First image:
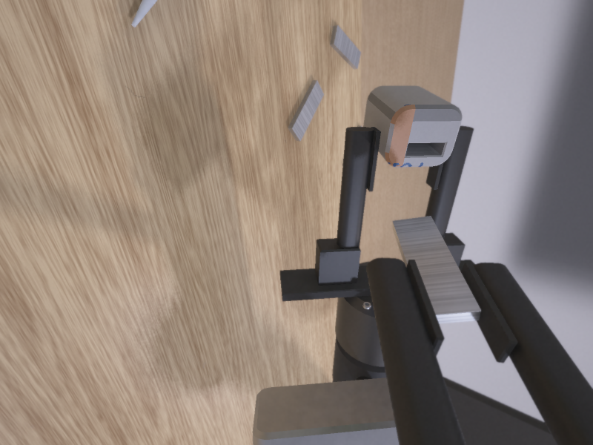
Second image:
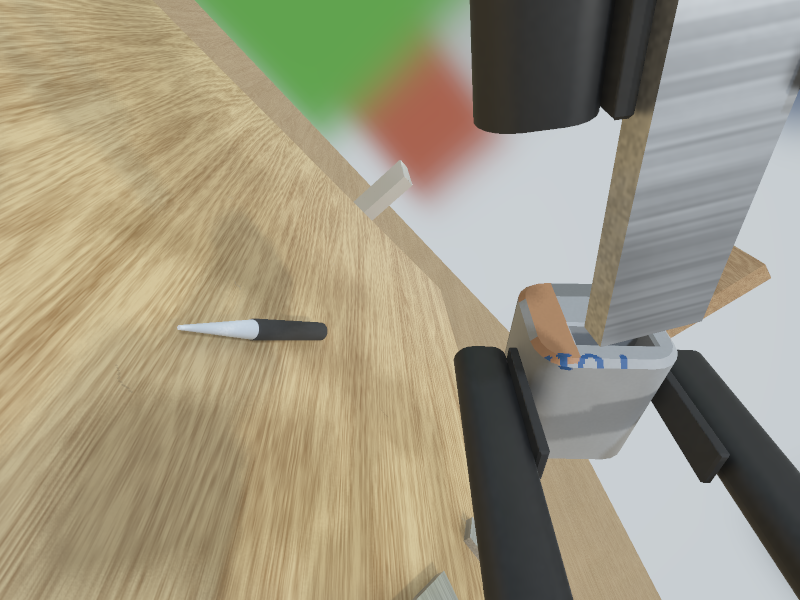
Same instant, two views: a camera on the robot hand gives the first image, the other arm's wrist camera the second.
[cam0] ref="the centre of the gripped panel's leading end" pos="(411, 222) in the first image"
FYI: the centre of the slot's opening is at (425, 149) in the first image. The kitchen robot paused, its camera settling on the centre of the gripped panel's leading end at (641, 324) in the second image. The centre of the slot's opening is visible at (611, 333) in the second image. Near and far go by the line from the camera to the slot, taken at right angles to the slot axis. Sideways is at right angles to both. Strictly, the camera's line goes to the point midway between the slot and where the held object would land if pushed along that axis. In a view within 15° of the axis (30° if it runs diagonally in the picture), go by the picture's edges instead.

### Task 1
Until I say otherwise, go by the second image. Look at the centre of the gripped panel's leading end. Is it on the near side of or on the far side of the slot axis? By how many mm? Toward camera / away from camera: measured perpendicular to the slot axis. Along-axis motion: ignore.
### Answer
Near side, 26.3 mm

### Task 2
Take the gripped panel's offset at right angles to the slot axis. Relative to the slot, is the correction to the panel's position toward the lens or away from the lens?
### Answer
Away from the lens

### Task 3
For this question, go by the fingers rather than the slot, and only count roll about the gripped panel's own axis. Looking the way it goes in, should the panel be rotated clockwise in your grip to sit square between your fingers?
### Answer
Yes

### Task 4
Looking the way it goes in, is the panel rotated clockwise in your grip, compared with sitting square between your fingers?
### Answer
No

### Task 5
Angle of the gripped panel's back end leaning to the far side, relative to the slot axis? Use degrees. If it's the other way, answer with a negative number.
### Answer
-5

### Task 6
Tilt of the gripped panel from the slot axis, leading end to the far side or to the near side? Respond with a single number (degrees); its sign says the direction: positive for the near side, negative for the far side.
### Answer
-5

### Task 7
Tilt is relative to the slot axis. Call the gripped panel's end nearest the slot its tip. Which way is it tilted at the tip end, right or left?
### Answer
right

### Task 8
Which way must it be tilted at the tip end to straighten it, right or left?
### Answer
left

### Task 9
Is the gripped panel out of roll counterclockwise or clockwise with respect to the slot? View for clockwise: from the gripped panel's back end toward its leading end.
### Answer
Counterclockwise
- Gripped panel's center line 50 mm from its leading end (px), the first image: (449, 312)
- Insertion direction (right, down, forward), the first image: [-0.11, -0.56, 0.82]
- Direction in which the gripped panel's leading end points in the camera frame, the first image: [0.04, -0.57, 0.82]
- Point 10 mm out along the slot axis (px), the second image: (626, 301)
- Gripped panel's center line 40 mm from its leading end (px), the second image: (729, 31)
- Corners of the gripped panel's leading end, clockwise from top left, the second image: (584, 327), (680, 303), (701, 322), (600, 348)
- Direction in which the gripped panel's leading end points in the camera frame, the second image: [0.13, 0.76, 0.64]
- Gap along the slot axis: 25.2 mm
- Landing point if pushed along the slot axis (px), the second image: (593, 419)
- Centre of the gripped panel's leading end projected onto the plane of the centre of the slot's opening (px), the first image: (391, 194)

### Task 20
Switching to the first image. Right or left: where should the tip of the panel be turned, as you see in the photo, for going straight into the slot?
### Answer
left

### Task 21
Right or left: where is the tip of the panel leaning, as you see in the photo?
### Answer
right
